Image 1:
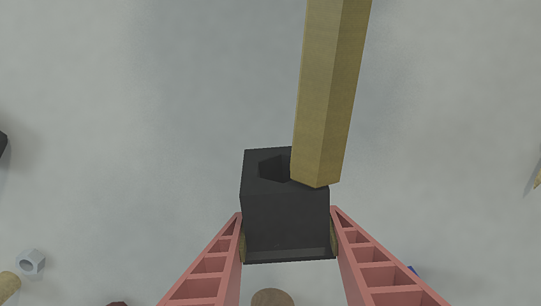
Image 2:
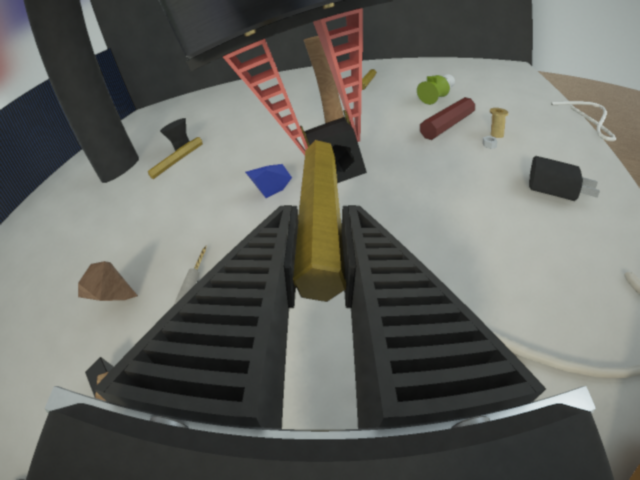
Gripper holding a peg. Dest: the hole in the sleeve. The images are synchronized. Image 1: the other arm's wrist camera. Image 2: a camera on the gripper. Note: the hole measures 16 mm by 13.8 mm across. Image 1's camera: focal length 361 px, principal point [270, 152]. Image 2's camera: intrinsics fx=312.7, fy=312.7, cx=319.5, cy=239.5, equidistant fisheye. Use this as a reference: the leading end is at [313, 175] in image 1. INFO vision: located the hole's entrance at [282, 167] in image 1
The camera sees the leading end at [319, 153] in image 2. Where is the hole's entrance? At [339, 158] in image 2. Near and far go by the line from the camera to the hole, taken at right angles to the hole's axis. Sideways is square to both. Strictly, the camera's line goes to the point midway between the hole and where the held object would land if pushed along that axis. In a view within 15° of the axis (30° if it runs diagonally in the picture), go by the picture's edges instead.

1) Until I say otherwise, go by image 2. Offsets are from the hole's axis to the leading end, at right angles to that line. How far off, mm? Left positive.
7 mm
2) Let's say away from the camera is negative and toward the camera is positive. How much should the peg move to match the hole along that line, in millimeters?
-8 mm
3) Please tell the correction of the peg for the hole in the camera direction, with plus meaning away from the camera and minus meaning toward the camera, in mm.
+8 mm
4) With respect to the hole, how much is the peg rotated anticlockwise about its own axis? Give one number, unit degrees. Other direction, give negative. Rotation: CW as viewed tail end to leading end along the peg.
-3
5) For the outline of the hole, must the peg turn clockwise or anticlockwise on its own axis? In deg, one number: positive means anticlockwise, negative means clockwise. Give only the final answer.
3
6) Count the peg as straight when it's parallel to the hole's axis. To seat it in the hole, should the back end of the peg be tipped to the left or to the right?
right
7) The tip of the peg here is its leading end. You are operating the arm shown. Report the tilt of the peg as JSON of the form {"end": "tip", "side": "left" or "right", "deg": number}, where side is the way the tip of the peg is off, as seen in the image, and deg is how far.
{"end": "tip", "side": "right", "deg": 8}
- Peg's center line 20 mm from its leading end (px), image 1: [323, 103]
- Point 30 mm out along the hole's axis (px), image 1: [274, 61]
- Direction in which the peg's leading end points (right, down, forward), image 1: [-0.06, 0.88, 0.46]
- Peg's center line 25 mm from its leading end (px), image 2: [319, 174]
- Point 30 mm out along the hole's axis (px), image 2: [352, 182]
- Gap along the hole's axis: 1 mm
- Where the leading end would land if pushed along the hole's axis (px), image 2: [319, 152]
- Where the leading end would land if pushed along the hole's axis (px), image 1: [313, 178]
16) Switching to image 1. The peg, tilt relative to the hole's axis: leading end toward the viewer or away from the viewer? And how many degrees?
Toward, 1 degree
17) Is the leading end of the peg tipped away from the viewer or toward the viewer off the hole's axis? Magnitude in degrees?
Toward, 1 degree
